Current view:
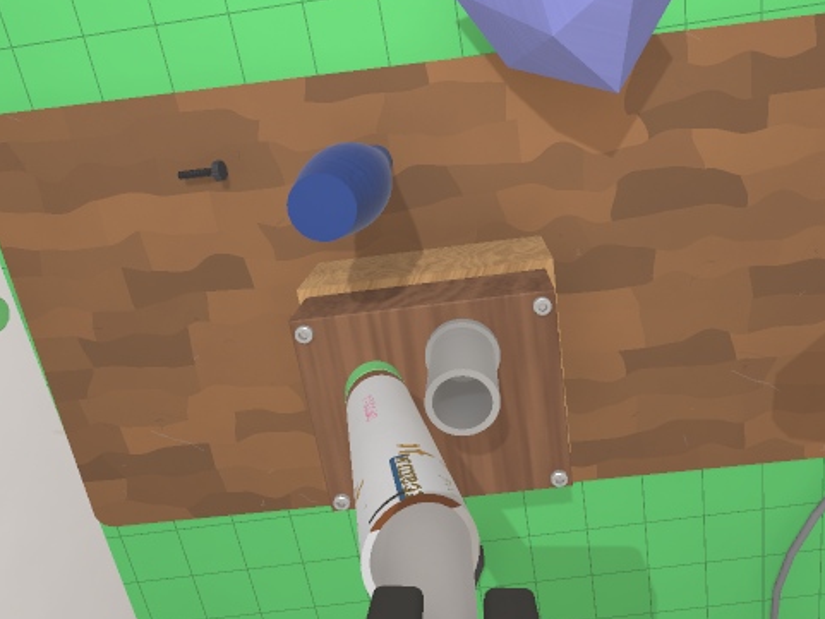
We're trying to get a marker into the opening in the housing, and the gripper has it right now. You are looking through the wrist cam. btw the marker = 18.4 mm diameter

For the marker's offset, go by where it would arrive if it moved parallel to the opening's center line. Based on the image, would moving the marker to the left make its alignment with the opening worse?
Yes

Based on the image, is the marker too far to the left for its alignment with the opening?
Yes

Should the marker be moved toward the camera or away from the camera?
away from the camera

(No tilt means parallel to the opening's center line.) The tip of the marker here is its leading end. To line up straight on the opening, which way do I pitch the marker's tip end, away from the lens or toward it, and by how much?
Toward the lens, 18.2°

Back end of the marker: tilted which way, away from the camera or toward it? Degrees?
Toward the camera, 18.2°

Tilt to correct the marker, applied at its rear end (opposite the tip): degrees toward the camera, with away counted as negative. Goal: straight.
-18.2°

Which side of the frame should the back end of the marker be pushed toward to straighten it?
Left
